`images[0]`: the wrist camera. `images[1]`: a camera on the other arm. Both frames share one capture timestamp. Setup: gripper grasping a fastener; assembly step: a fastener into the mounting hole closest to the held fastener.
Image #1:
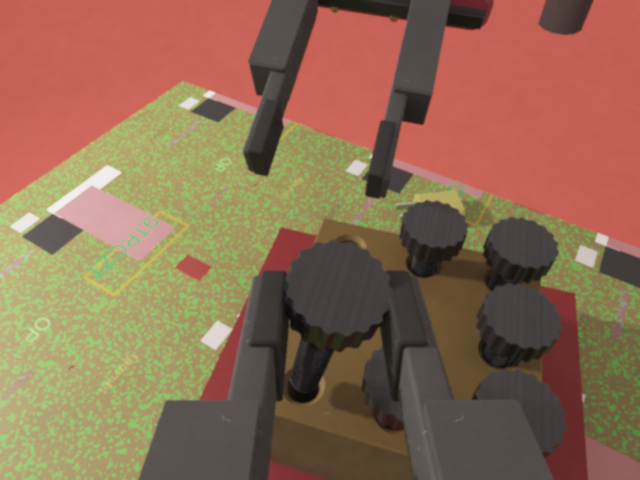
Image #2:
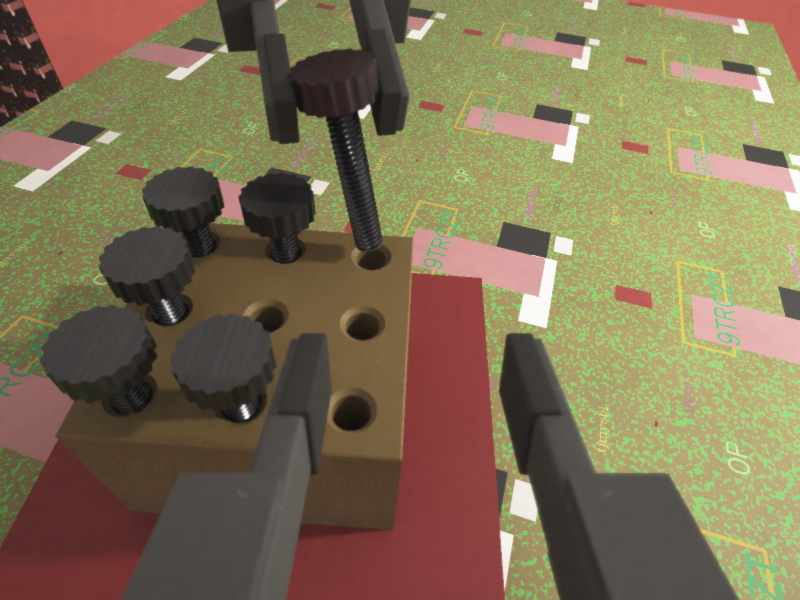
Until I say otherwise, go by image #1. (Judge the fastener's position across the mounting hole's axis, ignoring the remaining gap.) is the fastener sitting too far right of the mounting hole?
yes
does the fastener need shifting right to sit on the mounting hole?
no
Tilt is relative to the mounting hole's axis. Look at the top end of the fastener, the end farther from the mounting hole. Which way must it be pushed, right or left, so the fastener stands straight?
Left
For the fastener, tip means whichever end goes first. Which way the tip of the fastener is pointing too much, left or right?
It points too much to the left.
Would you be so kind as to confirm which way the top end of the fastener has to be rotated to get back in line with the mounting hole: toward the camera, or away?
Away
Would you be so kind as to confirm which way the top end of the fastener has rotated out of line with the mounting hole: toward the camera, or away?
Toward
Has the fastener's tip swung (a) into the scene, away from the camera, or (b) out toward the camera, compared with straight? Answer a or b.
a
